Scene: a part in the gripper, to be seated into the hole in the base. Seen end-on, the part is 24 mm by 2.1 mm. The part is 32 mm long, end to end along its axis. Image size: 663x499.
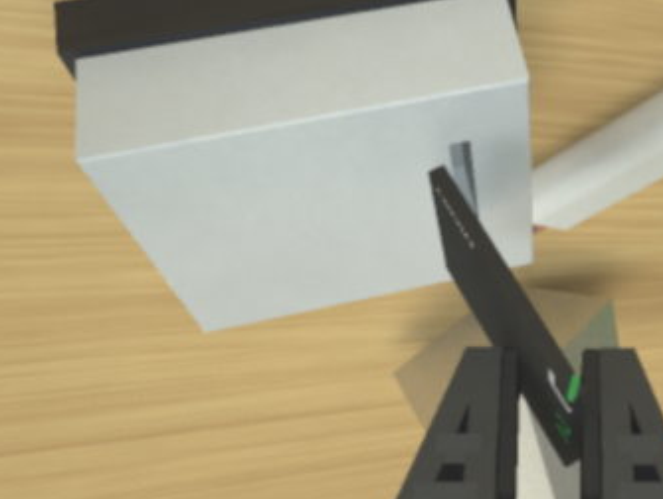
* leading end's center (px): [444, 219]
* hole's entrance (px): [466, 196]
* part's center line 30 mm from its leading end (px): [566, 419]
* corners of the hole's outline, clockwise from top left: [448, 144], [470, 140], [481, 239], [463, 243]
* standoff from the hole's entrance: 4.2 mm
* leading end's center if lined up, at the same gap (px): [472, 223]
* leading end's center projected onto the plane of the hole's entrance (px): [438, 191]

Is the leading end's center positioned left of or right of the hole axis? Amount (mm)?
left, 3.4 mm

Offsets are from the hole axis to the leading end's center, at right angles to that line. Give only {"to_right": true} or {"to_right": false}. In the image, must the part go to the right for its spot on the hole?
{"to_right": true}

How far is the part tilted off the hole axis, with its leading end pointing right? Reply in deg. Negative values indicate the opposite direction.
-17

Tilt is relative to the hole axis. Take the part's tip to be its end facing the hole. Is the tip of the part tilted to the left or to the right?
The tip is tilted to the left.

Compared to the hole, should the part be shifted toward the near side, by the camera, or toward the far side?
Toward the far side, 2.5 mm.

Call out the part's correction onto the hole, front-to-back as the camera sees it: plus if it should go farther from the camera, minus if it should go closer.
+2.5 mm
